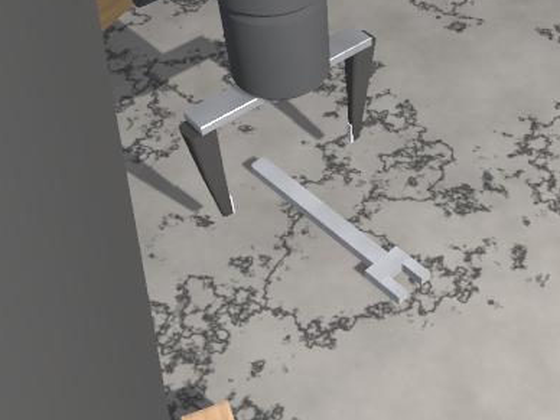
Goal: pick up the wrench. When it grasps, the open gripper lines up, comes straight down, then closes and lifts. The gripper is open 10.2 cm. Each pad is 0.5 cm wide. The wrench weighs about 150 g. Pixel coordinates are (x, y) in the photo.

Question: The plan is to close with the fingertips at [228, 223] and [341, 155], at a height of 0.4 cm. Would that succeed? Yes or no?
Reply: Yes
